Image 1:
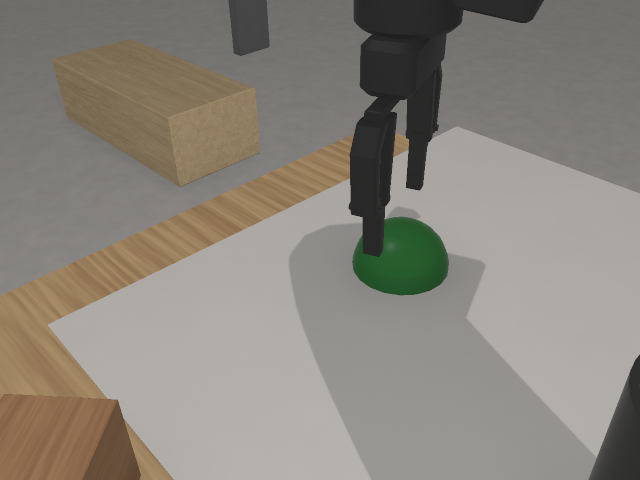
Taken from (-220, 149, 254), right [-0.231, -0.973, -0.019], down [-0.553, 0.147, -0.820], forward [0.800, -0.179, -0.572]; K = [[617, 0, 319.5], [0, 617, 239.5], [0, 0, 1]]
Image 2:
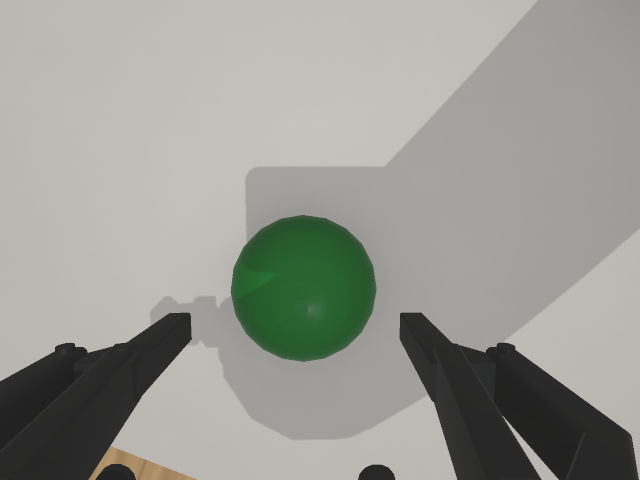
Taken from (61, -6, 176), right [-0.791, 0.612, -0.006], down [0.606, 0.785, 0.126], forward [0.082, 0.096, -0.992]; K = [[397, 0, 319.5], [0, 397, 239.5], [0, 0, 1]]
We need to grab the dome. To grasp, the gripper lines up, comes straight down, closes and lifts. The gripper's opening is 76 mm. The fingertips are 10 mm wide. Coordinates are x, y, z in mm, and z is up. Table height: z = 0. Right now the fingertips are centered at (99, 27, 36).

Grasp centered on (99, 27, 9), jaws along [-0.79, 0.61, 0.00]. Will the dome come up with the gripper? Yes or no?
Yes

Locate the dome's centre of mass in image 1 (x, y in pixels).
(401, 249)
